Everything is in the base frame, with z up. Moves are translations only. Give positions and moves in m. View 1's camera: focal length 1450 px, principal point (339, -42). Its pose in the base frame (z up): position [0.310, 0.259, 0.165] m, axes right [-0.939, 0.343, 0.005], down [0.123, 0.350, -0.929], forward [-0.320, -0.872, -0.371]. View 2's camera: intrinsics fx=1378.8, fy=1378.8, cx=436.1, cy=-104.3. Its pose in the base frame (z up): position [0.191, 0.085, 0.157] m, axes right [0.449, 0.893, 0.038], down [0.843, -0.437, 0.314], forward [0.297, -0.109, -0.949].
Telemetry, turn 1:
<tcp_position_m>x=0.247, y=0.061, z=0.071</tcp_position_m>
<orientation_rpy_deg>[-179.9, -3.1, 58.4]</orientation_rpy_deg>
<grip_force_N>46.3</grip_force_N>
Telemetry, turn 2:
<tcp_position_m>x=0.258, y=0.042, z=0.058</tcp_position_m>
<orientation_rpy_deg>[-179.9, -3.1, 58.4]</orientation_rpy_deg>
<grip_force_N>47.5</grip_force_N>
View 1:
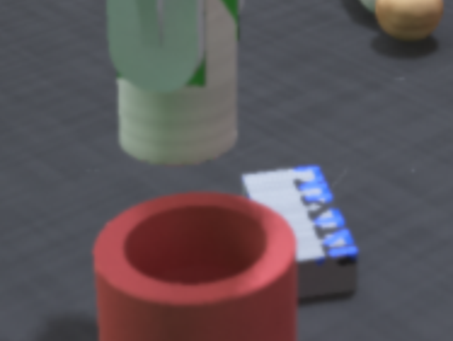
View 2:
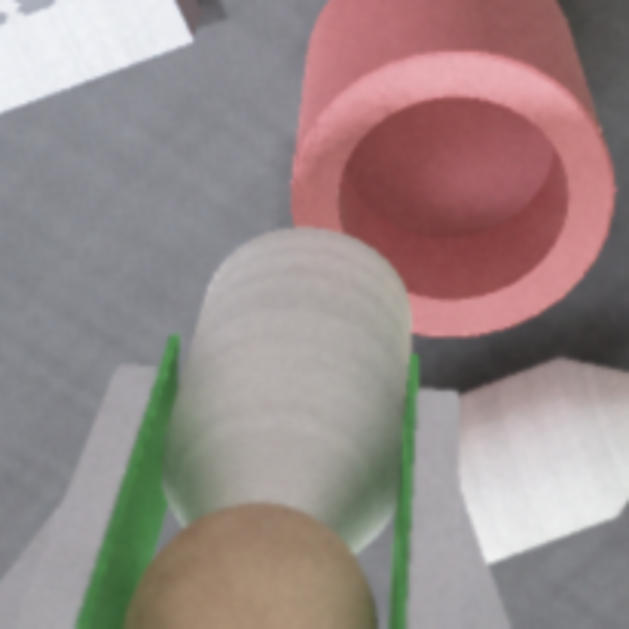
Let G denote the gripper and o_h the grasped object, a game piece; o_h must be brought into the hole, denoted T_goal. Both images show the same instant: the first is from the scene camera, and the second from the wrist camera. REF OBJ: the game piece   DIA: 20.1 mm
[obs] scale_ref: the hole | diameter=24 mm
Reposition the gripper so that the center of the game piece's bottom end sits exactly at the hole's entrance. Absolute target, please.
x=0.259, y=0.058, z=0.047
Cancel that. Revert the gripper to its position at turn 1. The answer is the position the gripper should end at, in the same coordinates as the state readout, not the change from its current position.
x=0.247, y=0.061, z=0.071
